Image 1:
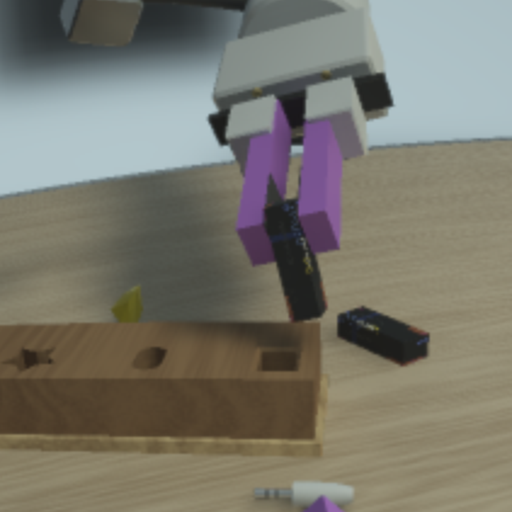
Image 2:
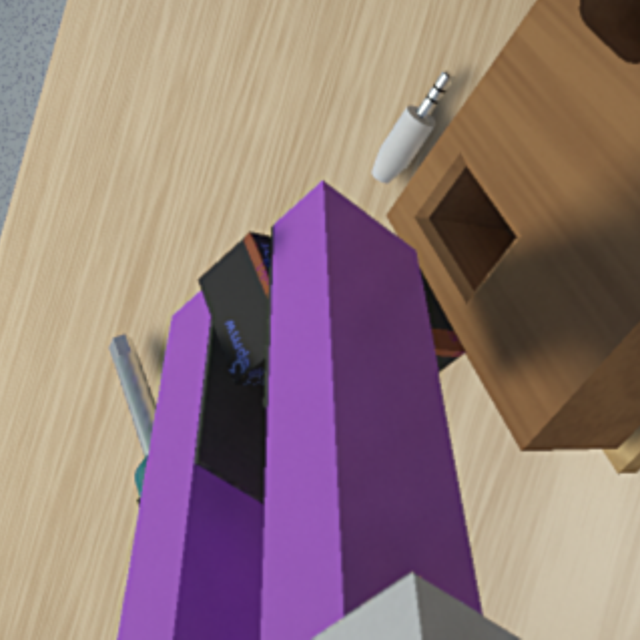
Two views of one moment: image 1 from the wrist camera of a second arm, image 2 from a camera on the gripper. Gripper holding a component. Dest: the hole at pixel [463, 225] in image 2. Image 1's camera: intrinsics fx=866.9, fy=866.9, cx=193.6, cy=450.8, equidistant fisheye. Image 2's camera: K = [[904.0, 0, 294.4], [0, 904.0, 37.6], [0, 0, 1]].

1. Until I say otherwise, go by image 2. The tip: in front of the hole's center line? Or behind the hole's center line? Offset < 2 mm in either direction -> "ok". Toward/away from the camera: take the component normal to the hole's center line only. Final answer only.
In front

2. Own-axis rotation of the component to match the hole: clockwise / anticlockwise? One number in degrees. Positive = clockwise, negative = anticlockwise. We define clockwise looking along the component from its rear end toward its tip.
-7

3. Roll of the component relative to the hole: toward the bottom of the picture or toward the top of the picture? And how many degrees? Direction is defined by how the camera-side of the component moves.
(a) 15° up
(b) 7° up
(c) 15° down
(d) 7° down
d

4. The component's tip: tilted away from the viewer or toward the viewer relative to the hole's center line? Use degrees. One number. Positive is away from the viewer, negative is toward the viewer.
15

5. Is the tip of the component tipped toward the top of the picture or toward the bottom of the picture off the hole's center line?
Down
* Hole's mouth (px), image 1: (277, 358)
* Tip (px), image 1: (309, 315)
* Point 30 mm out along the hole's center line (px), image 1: (274, 286)
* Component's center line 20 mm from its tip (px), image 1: (298, 267)
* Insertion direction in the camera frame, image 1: [0.08, 0.86, 0.51]
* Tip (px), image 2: (418, 327)
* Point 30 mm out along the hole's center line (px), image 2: (341, 206)
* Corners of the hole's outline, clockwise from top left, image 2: (460, 164), (510, 235), (467, 291), (421, 217)
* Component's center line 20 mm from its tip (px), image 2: (352, 319)
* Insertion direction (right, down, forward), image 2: [0.82, 0.22, 0.53]
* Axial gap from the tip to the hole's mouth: 12.2 mm
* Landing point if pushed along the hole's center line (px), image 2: (467, 331)
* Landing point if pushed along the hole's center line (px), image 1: (310, 343)
